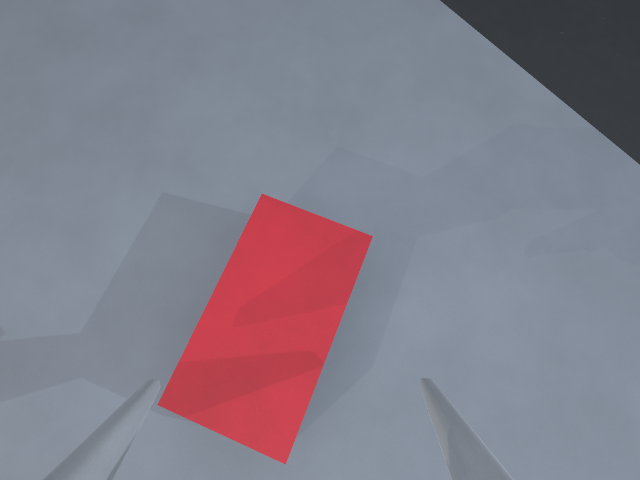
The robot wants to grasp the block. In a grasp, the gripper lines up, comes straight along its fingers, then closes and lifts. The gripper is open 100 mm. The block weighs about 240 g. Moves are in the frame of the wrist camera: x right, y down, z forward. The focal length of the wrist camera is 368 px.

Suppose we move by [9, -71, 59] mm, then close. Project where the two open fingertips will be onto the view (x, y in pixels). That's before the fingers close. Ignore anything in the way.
[224, 210] and [408, 210]

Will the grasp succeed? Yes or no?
No
